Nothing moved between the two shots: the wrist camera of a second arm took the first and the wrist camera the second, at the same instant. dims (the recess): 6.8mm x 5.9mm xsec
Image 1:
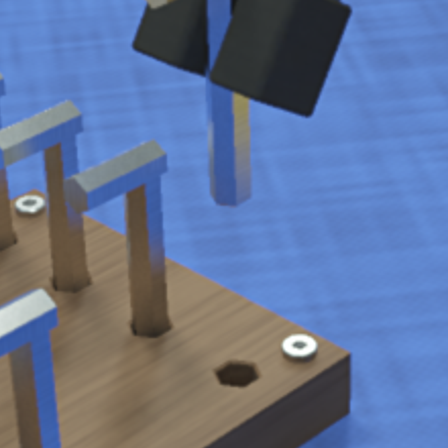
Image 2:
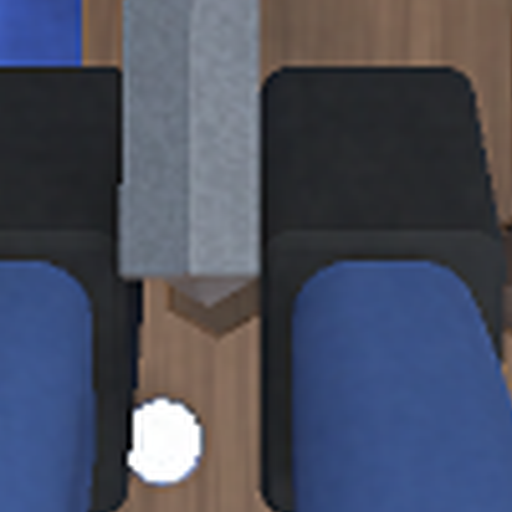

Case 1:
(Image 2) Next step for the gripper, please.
It's lined up and straight, so slide it straight in.
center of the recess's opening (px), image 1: (237, 373)
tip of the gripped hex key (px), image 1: (230, 197)
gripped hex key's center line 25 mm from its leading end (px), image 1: (225, 32)
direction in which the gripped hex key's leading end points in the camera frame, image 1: [0.03, 0.85, 0.53]
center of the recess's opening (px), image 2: (218, 277)
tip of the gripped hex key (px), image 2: (208, 247)
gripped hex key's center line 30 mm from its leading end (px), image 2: (194, 206)
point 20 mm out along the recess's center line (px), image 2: (212, 261)
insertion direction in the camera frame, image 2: [0.00, 0.27, 0.96]
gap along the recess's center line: 30 mm
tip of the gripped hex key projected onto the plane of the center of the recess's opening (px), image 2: (216, 273)
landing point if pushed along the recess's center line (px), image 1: (236, 374)
